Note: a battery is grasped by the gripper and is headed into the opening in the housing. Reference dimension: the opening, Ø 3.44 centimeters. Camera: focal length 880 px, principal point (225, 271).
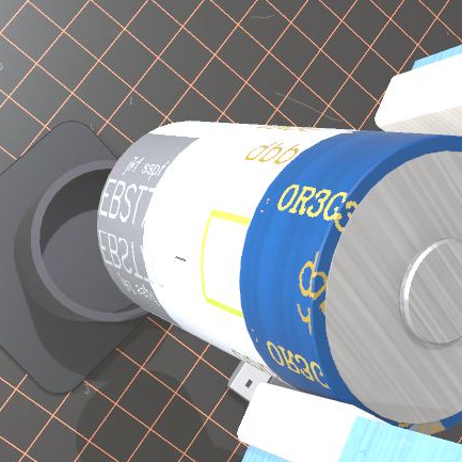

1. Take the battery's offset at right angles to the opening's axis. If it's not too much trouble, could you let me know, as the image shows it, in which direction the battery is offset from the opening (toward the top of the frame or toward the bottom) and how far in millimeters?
Toward the bottom of the frame, 2.4 mm

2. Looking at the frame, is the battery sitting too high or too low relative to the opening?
Too low

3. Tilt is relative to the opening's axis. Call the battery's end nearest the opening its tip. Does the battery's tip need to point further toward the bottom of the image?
Yes

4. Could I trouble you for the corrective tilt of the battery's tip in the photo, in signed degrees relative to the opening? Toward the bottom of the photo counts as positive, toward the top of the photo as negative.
+13°

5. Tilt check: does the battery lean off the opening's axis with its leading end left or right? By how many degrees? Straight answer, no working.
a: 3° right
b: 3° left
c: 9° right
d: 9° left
d

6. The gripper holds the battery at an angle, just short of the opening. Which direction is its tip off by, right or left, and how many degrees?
Left, 9 degrees

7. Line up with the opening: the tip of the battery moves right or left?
Right

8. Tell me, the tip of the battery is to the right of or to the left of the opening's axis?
Left

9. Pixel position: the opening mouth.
(112, 240)

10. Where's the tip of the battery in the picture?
(189, 220)

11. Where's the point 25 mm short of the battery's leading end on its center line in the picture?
(267, 242)

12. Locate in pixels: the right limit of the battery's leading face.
(273, 222)

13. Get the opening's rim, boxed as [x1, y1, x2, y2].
[40, 168, 181, 312]

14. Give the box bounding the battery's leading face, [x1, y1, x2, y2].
[96, 121, 273, 316]

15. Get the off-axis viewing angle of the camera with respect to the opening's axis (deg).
13

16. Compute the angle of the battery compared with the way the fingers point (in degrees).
11

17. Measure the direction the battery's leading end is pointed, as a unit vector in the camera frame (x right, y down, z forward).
[-0.47, -0.17, 0.86]

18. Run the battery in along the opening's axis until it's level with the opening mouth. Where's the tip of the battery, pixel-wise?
(107, 250)
